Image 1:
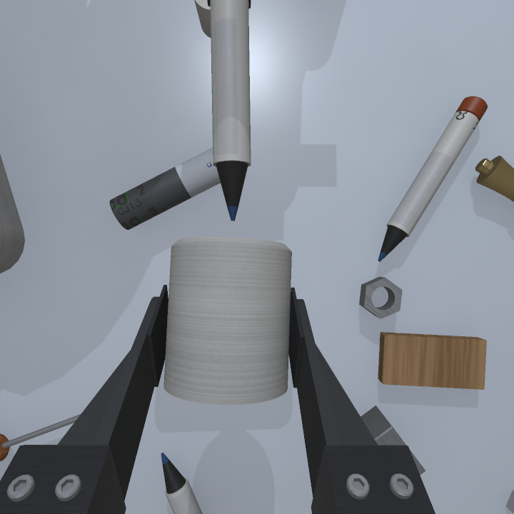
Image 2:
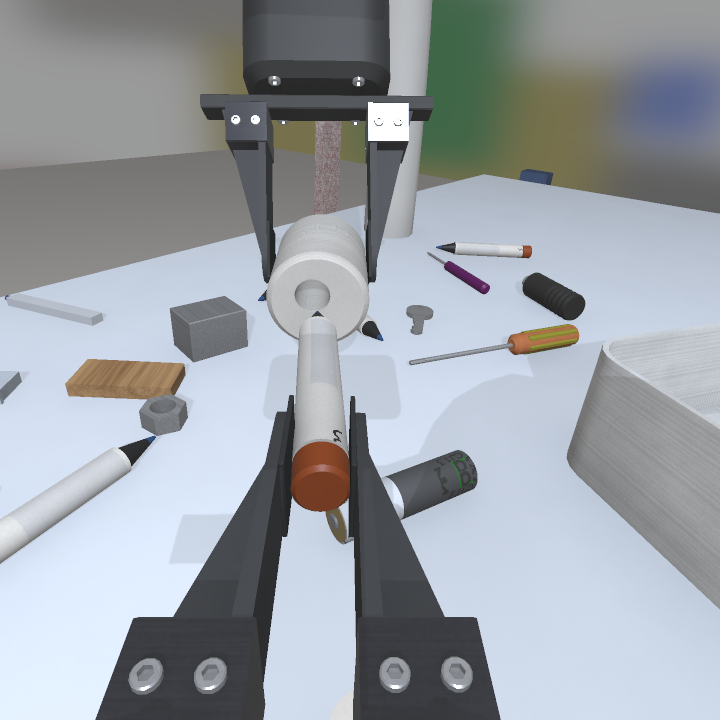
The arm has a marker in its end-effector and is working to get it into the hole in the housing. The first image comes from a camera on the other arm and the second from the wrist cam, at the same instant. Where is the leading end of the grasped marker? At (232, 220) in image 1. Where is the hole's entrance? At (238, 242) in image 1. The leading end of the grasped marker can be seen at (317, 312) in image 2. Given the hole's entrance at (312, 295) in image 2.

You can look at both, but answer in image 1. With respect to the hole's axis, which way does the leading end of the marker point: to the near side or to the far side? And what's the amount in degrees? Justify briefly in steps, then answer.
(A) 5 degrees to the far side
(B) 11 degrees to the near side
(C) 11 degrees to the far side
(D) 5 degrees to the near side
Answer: Leading end at (232, 220)
50 mm back along its center line: (230, 74)
If it were straight, that would be at (238, 82)
The difference has a component of 7.4 px to the near side
At about 1.56 px/mm, that's 7.4 / 1.56 = 4.7 mm
Its tail end leans asin(4.7 / 50) = 5° that way, so its leading end points to the far side
Answer: A
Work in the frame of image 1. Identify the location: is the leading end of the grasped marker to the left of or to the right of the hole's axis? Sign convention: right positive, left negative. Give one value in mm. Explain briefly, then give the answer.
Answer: Leading end at (232, 220), hole at (238, 242)
Gap along the axis ≈ 8.0 mm
Pushed straight in, it lands at (231, 243)
Its miss has a component of 6.2 px left
Scale that way ≈ 2.93 px/mm
Offset = 6.2 / 2.93 = 2.1 mm
Answer: -2.1
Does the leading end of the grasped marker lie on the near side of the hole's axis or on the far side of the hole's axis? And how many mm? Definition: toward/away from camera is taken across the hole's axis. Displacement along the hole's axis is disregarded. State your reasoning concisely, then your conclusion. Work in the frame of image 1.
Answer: Image 1: leading end at (232, 220), hole at (238, 242)
Image 2: leading end at (317, 312), hole at (312, 295)
Let g be the gap along the axis, d the offset away from image 1's camera, and s the offset to the right in image 1
s ≈ -2.1 mm
In image 1 it looks 7.6 mm out along the axis: 0.99 g - 0.1 d = 7.6
In image 2 it looks 6.1 mm out along the axis: 0.44 g + 0.89 d + 0.15 s = 6.1
Solving: g = 8.0 mm, d = 3.3 mm
Answer: far side, 3.3 mm
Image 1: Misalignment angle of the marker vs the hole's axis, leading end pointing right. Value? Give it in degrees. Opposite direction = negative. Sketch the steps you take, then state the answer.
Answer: Leading end at (232, 220)
50 mm back along its center line: (230, 74)
If it were straight, that would be at (238, 82)
The difference has a component of 8.3 px left
At about 2.86 px/mm, that's 8.3 / 2.86 = 2.9 mm
Its tail end leans asin(2.9 / 50) = 3° that way, so its leading end points right
Answer: 3
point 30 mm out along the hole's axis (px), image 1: (241, 155)
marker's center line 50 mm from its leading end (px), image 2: (318, 376)
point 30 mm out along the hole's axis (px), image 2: (307, 334)
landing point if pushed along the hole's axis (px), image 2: (318, 303)
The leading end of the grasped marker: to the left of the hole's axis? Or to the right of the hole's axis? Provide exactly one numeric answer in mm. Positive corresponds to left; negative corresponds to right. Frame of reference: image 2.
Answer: -2.6
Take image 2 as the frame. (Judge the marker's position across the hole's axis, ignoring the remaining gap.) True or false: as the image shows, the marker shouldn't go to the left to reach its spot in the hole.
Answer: False
